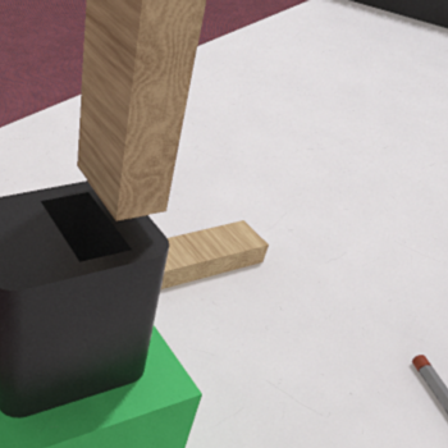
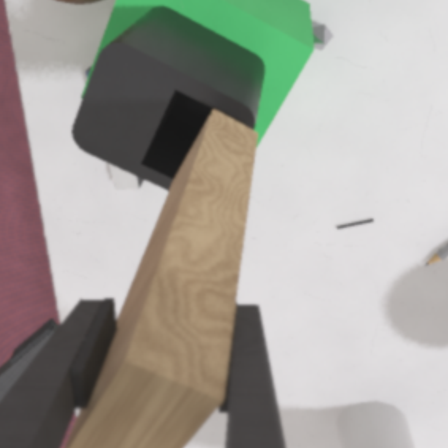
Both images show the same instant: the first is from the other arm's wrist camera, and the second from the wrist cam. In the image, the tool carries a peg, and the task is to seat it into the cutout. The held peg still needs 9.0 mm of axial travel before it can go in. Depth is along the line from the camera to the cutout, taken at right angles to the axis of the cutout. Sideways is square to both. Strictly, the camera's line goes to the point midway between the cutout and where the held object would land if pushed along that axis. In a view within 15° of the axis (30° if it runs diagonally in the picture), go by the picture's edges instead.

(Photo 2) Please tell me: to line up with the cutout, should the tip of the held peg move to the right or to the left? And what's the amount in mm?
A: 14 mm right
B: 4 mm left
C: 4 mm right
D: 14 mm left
D
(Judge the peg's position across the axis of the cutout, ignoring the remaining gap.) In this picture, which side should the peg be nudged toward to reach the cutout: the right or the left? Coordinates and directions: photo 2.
It should be nudged toward the left.
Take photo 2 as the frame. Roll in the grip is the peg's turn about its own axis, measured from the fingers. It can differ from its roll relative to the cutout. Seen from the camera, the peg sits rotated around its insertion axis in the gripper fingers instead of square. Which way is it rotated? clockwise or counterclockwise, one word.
clockwise
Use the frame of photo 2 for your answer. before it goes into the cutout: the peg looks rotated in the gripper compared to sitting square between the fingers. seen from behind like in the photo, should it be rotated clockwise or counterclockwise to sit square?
counterclockwise
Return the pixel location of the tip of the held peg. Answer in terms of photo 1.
[119, 187]
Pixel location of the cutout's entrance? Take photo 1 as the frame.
[84, 224]
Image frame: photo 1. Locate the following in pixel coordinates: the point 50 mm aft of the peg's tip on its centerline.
[138, 30]
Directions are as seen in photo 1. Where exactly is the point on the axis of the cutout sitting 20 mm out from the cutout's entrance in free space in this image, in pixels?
[88, 171]
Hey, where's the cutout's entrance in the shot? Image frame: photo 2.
[179, 139]
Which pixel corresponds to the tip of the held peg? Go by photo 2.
[213, 158]
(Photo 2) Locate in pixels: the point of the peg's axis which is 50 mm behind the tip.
[190, 241]
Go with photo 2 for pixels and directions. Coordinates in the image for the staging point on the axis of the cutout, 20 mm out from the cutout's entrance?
[167, 164]
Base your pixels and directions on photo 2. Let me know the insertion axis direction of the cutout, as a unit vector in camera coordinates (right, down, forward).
[0.06, -0.48, 0.87]
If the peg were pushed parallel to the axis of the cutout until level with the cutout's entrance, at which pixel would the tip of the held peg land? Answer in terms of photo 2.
[217, 147]
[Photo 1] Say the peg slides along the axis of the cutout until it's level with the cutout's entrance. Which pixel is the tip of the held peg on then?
[117, 210]
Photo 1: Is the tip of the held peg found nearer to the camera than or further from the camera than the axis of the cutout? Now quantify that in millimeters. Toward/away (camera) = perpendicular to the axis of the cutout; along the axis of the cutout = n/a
Further, 10 mm
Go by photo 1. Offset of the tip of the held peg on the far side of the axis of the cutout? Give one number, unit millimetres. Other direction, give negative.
10
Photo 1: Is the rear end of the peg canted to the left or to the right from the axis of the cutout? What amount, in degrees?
0°
